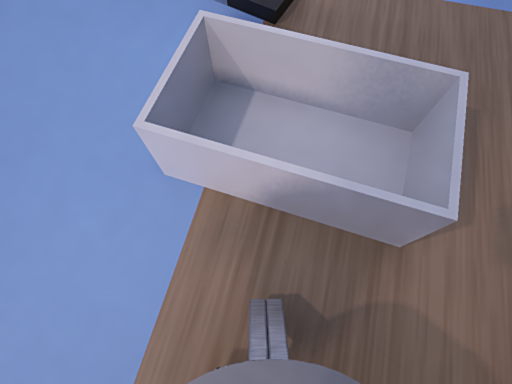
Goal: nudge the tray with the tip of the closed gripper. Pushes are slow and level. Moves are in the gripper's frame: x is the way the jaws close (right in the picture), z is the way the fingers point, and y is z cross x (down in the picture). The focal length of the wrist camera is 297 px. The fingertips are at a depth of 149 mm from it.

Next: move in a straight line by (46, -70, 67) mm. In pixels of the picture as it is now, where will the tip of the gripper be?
(336, 138)

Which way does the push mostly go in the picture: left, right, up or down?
up

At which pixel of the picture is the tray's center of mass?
(298, 135)

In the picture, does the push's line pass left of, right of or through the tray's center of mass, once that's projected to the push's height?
Right of it

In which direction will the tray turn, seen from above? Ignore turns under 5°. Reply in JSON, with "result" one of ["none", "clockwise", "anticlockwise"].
{"result": "anticlockwise"}
